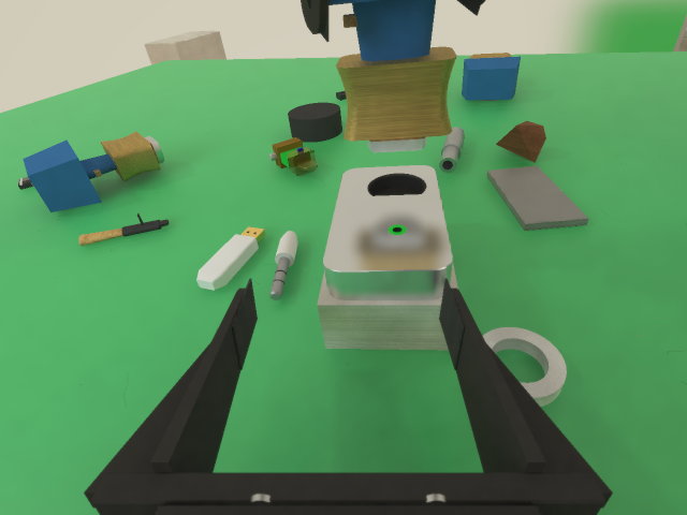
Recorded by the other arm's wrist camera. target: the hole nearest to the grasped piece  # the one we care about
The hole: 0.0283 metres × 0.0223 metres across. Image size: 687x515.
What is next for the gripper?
Move the grasped piece 1 mm to the left and 4 mm away from the viewer. Then slide it straight in.
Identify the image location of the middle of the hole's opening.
[396, 186]
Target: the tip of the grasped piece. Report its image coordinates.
[397, 145]
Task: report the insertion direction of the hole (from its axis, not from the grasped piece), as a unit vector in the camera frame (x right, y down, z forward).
[0.09, 0.80, 0.59]
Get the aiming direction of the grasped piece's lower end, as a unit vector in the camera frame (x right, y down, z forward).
[0.10, 0.81, 0.58]
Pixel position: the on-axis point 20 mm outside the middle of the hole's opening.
[395, 149]
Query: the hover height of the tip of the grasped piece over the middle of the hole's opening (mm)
24 mm
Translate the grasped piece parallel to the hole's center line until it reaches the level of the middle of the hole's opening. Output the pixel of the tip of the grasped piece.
[398, 189]
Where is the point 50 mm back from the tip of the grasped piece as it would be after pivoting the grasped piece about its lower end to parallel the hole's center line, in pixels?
[394, 25]
